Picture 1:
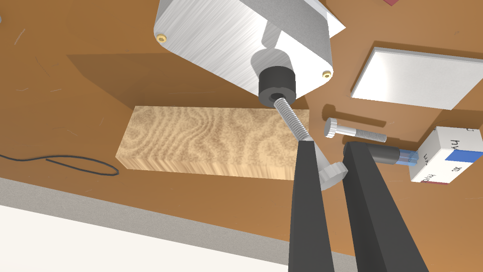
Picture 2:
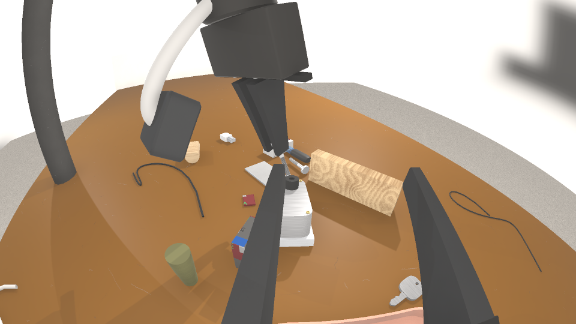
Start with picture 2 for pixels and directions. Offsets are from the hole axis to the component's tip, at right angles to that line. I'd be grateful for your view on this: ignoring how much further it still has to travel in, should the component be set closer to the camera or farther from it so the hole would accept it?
farther
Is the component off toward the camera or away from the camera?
toward the camera
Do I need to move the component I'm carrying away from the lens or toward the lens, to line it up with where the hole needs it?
I need to move it away from the lens.
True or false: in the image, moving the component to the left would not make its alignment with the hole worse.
False
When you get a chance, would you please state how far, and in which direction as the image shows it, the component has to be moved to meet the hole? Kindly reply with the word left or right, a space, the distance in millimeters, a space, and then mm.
right 4 mm
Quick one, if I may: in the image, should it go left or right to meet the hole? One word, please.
right
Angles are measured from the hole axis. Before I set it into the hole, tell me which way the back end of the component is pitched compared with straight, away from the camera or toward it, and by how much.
Away from the camera by 18.8°
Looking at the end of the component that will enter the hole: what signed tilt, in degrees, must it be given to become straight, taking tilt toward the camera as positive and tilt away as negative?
-18.8°
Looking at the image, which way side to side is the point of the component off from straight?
Right
